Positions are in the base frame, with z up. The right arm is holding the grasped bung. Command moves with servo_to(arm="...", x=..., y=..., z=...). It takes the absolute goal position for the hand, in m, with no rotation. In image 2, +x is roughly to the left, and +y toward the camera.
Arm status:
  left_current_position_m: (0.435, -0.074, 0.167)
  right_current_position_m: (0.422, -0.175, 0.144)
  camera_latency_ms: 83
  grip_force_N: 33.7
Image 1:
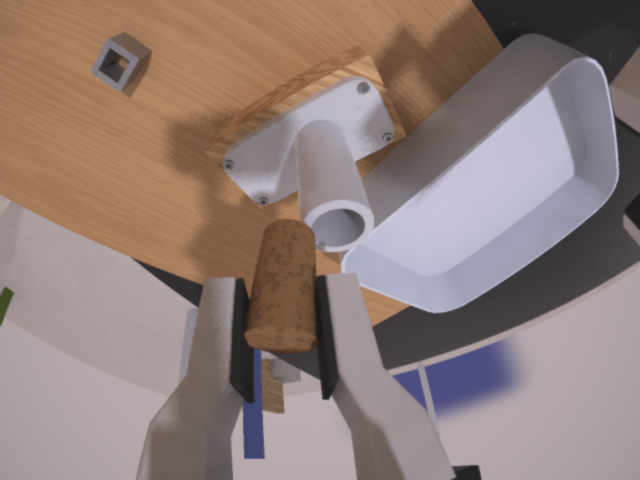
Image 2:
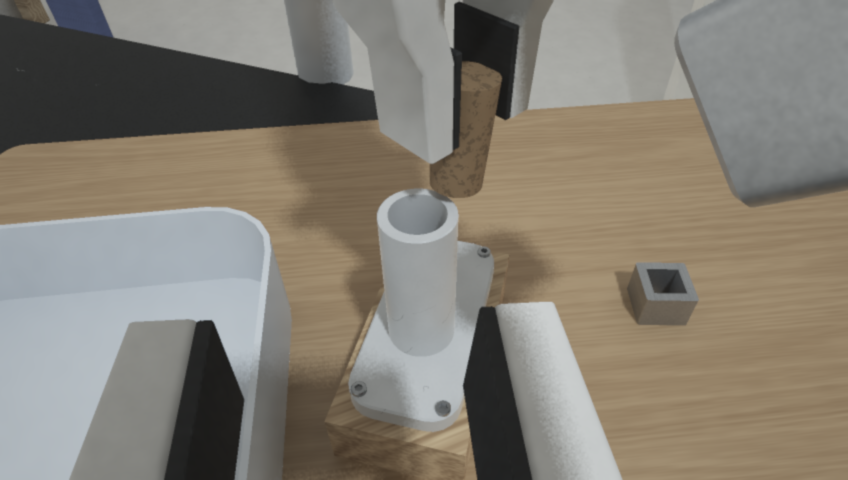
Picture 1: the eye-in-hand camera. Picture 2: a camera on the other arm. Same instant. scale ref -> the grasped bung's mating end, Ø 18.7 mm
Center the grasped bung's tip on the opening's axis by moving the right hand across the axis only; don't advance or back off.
servo_to(arm="right", x=0.434, y=-0.163, z=0.144)
